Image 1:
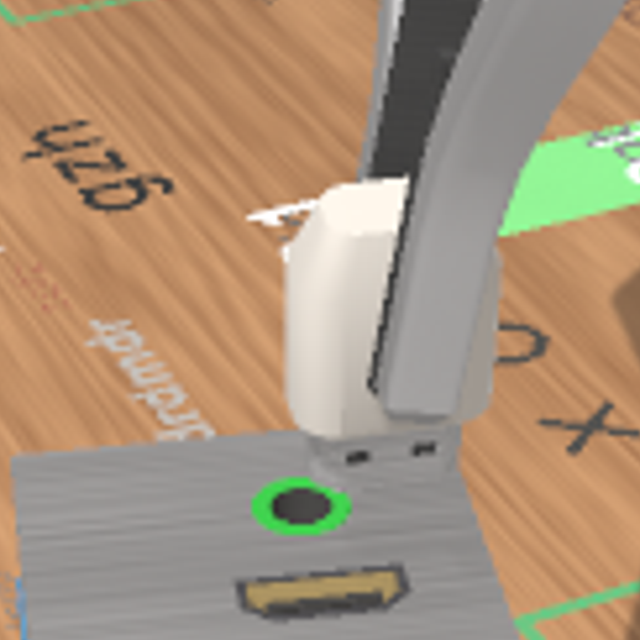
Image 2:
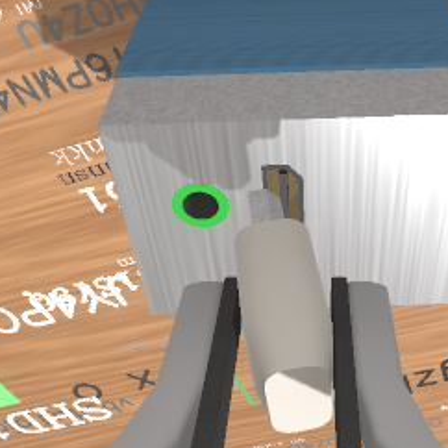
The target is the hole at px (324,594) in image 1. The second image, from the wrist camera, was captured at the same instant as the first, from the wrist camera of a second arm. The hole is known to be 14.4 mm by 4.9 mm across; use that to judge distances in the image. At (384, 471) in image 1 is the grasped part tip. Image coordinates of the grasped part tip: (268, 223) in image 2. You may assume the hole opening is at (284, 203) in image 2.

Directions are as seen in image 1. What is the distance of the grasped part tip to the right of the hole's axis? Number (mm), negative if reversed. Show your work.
Leading end at (384, 471), hole at (324, 594)
Gap along the axis ≈ 12.0 mm
Pushed straight in, it lands at (383, 574)
Its miss has a component of 58.7 px to the right
Scale that way ≈ 10.56 px/mm
Offset = 58.7 / 10.56 = 5.6 mm
So: 5.6
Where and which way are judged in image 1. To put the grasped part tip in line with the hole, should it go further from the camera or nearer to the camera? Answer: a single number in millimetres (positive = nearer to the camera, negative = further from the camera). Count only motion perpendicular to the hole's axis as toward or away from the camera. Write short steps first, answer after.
Image 1: leading end at (384, 471), hole at (324, 594)
Image 2: leading end at (268, 223), hole at (284, 203)
Let g be the gap along the axis, d the offset away from image 1's camera, and s the offset to the right in image 1
s ≈ 5.6 mm
In image 1 it looks 11.4 mm out along the axis: 0.79 g + 0.61 d - 0.01 s = 11.4
In image 2 it looks -2.4 mm across the axis (right is positive): -0.99 d + 0.13 s = -2.4
Solving: g = 12.1 mm, d = 3.2 mm
So: 3.2
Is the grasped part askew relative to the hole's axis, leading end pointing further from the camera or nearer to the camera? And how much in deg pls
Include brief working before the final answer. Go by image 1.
If it were straight, the grasped part would be seen about 55° from end-on
It's seen about 48° from end-on
Its rear end leans 55 - 48 = 7° nearer to the camera, so its leading end points further from the camera
So: Further, 7 deg
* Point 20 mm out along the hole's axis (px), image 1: (323, 418)
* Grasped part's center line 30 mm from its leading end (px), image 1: (396, 210)
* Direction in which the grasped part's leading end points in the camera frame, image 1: [0.01, 0.74, 0.67]
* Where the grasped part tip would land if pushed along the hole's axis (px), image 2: (269, 175)
